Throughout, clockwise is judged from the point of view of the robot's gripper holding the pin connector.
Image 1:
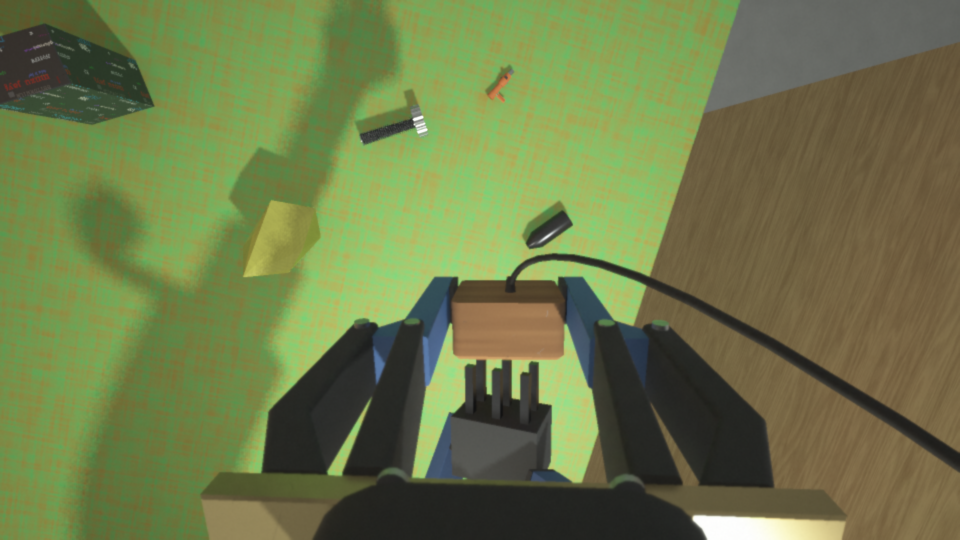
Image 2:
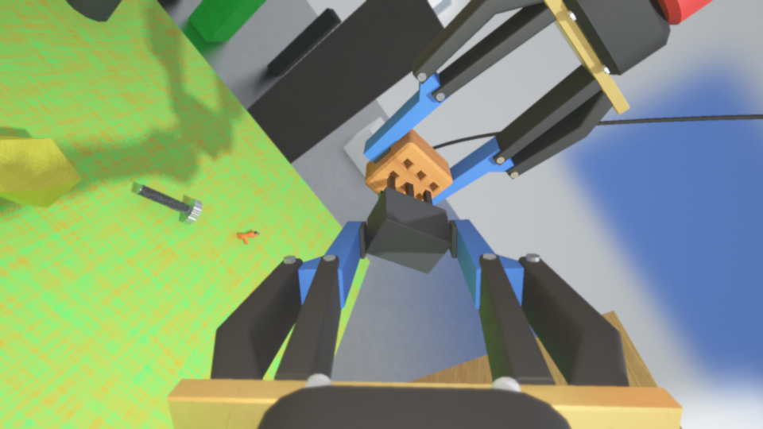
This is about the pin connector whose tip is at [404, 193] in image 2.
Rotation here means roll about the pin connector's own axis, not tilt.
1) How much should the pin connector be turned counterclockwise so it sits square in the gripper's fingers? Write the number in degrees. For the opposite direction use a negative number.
29
